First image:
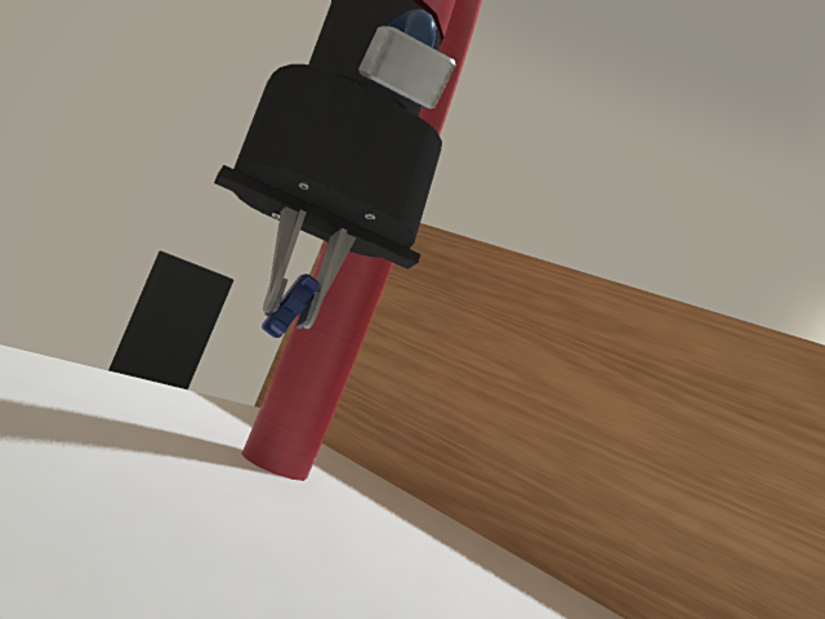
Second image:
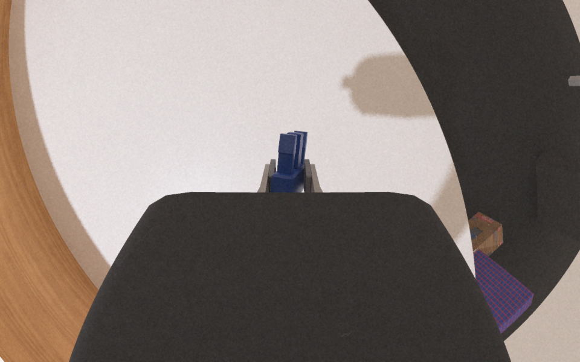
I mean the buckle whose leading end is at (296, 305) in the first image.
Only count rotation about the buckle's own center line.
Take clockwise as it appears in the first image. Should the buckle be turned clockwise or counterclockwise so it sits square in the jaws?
counterclockwise
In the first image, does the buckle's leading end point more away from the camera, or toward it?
toward
